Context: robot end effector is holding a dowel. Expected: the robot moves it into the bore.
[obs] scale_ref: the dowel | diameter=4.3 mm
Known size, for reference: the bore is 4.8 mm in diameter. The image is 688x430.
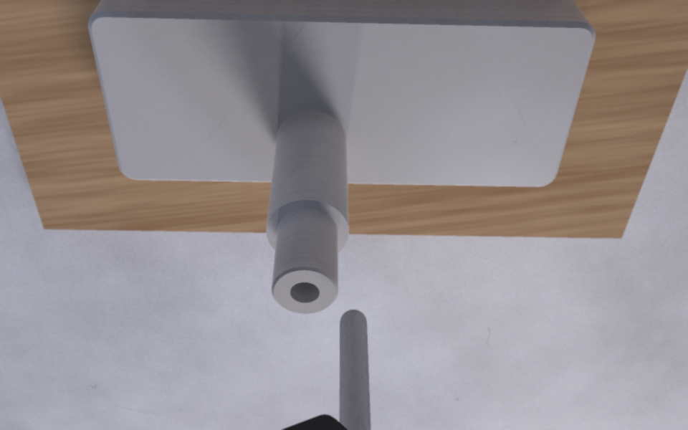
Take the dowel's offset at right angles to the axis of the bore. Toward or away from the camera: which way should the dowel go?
Toward the camera

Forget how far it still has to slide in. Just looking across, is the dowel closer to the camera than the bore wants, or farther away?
farther away

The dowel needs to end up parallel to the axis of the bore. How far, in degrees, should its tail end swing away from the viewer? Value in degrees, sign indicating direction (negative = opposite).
0

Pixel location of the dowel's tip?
[353, 313]

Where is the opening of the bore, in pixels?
[304, 292]

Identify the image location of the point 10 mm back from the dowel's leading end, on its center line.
[354, 363]

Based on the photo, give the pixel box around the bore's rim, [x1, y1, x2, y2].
[290, 282, 319, 302]

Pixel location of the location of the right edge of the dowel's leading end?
[359, 313]

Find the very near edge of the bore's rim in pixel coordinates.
[304, 282]

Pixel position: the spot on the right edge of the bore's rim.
[319, 292]

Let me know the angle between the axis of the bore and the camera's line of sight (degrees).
46°

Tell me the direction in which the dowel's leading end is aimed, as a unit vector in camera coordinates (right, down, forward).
[0.00, -0.64, 0.77]

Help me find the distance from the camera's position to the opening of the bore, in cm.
11.3 cm

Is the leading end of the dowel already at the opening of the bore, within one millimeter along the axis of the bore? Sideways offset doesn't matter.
no

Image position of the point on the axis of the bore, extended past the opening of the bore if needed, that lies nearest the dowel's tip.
[304, 309]

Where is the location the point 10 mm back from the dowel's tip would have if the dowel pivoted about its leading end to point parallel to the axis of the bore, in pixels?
[354, 362]
